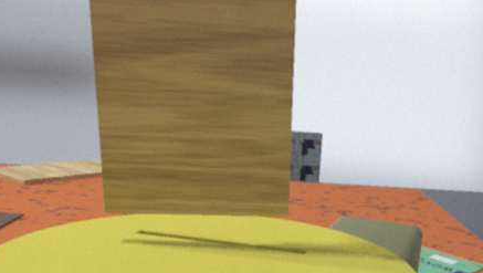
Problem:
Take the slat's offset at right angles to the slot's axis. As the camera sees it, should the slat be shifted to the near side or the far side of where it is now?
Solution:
the far side
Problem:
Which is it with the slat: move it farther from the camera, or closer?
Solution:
Move it farther from the camera, 2.9 mm.
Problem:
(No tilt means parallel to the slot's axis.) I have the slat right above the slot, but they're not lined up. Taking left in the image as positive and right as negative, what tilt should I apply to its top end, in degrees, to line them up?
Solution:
-2°
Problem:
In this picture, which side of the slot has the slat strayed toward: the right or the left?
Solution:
It has strayed toward the left.
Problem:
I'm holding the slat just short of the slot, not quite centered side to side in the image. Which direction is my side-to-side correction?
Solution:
Rightward.
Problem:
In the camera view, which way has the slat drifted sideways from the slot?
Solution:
To the left
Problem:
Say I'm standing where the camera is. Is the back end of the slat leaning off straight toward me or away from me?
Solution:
Toward
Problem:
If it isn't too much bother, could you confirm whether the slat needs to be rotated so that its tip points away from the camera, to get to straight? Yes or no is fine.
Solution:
No
